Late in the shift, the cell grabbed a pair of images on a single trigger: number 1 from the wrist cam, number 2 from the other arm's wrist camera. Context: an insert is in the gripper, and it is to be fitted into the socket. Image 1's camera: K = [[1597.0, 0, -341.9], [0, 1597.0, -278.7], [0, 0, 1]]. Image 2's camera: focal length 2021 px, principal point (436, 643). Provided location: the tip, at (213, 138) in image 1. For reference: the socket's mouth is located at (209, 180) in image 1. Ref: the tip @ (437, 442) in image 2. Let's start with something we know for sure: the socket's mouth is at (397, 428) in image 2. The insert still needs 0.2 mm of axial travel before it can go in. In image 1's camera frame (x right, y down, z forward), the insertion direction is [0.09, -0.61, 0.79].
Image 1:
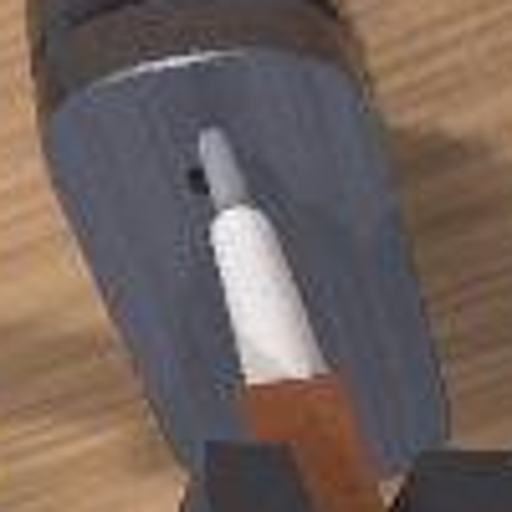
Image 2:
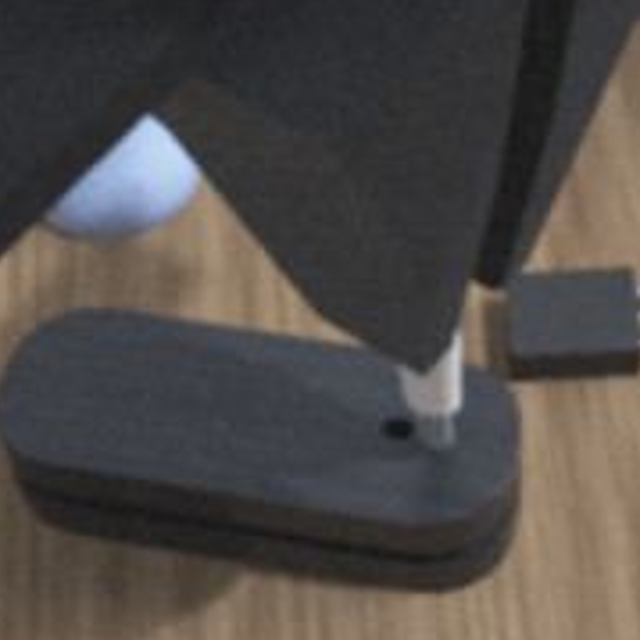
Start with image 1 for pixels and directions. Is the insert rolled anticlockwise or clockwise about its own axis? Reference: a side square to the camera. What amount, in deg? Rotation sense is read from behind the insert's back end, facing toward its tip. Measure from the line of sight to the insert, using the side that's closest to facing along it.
Unclear from this view: somewhere between 25 degrees clockwise and 17 degrees anticlockwise. I'd look again from closer, or from another side.
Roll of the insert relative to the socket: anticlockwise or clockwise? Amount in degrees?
Unclear from this view: somewhere between 22 degrees clockwise and 7 degrees anticlockwise. I'd look again from closer, or from another side.
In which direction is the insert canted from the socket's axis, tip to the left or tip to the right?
Left
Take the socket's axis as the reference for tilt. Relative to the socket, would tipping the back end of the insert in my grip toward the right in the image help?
No
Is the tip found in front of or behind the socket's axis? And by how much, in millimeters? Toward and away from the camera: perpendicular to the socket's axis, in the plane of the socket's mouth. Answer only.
6 mm in front
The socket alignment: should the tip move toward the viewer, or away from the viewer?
Away
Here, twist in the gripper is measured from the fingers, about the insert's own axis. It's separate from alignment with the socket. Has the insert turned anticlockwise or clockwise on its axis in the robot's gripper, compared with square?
Anticlockwise
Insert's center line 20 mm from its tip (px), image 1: (276, 345)
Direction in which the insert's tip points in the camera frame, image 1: [0.04, -0.59, 0.81]
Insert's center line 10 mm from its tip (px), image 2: (432, 399)
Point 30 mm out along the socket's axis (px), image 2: (381, 276)
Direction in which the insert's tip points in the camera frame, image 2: [0.06, 0.48, 0.87]
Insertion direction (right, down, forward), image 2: [0.05, 0.53, 0.84]
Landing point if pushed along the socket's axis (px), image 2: (437, 443)
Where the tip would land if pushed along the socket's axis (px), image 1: (212, 136)
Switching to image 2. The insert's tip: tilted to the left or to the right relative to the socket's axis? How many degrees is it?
1 degree right
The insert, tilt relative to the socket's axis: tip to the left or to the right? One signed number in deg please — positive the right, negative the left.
1
